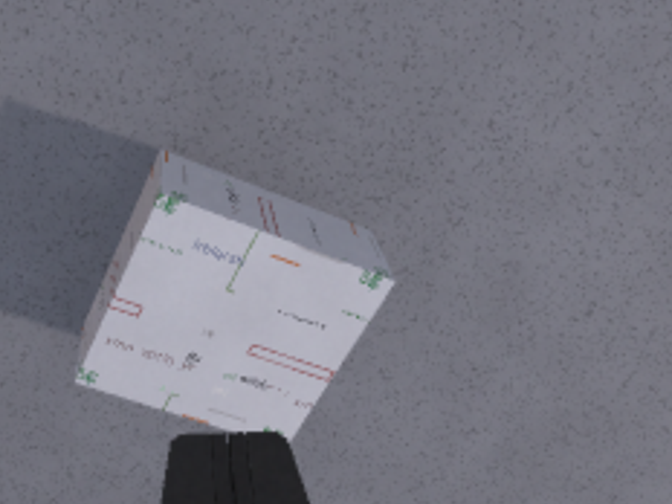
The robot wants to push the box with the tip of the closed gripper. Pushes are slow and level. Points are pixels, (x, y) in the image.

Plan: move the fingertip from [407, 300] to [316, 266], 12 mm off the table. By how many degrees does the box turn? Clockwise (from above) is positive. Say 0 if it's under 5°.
-16
